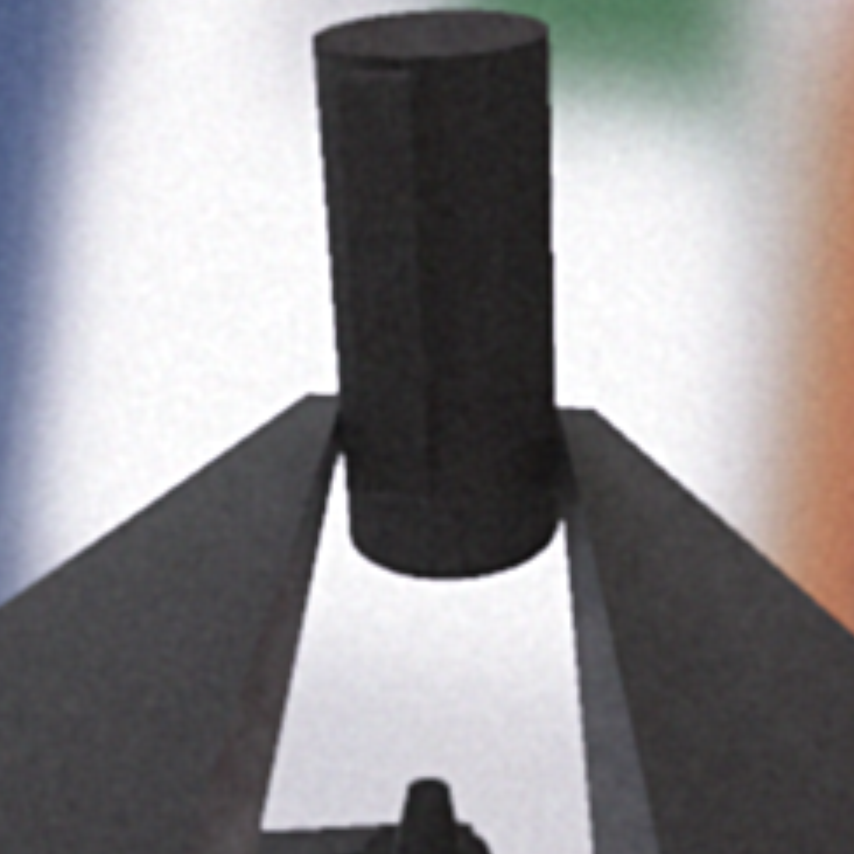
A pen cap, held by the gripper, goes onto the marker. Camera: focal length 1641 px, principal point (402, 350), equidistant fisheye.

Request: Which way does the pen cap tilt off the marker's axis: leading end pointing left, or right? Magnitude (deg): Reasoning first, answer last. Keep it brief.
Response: Leading end at (453, 530)
30 mm back along its center line: (437, 186)
If it were straight, that would be at (460, 178)
The difference has a component of 22.1 px left
At about 12.9 px/mm, that's 22.1 / 12.9 = 1.7 mm
Its tail end leans asin(1.7 / 30) = 3° that way, so its leading end points right
So: right, 3°
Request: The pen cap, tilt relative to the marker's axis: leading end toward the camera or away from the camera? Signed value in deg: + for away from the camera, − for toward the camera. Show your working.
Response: Leading end at (453, 530)
30 mm back along its center line: (437, 186)
If it were straight, that would be at (460, 178)
The difference has a component of 6.6 px toward the camera
At about 2.67 px/mm, that's 6.6 / 2.67 = 2.5 mm
Its tail end leans asin(2.5 / 30) = 5° that way, so its leading end points away from the camera
So: 5
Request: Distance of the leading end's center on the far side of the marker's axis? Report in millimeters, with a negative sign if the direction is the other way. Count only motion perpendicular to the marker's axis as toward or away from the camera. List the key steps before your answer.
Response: Leading end at (453, 530), marker at (428, 788)
Gap along the axis ≈ 26.3 mm
Pushed straight on, it lands at (447, 793)
Its miss has a component of 4.9 px toward the camera
Scale that way ≈ 5.96 px/mm
Offset = 4.9 / 5.96 = 0.8 mm
So: -0.8
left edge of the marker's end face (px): (406, 787)
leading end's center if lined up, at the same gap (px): (433, 526)
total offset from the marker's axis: 1.9 mm
